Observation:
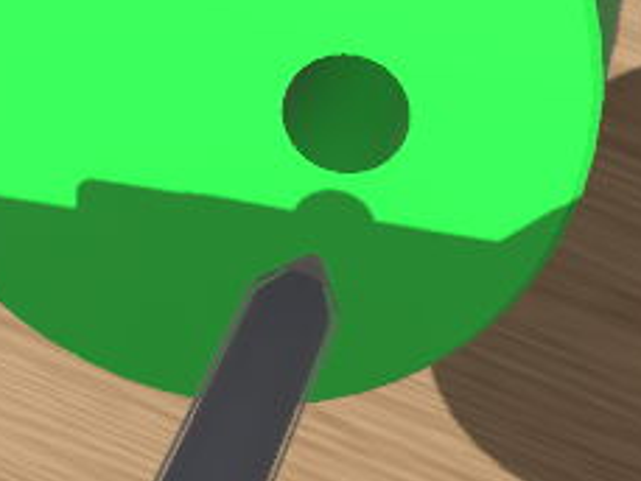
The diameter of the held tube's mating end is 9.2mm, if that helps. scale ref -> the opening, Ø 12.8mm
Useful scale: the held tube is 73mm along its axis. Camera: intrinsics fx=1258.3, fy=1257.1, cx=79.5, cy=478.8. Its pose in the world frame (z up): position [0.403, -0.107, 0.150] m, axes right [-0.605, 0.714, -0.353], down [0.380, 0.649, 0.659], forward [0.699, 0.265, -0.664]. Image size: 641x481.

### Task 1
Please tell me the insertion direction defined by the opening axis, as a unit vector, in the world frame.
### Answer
[0.00, 0.00, -1.00]
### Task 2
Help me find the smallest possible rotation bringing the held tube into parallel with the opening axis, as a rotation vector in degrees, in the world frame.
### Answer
[-1, -1, 0]
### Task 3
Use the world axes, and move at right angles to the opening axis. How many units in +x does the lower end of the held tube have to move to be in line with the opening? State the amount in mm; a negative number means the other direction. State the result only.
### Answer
-8
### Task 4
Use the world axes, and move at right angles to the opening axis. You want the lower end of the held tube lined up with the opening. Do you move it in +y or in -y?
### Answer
-y
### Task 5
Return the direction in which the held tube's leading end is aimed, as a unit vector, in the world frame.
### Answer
[-0.01, 0.01, -1.00]
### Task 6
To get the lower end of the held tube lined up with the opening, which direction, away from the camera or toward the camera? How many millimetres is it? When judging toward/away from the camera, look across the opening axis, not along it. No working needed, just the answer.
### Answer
toward, 10 mm
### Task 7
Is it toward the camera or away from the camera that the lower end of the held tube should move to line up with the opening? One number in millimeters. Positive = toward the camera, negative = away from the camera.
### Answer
+10
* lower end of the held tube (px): (312, 263)
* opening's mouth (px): (345, 115)
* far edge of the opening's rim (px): (322, 168)
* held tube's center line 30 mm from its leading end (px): (224, 458)
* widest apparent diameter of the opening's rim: 129 px
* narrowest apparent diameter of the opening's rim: 118 px
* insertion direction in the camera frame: [0.35, -0.66, 0.66]
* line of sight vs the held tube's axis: 36°
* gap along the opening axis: 11 mm
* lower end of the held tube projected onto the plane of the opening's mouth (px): (335, 208)
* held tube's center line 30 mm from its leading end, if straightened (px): (229, 458)
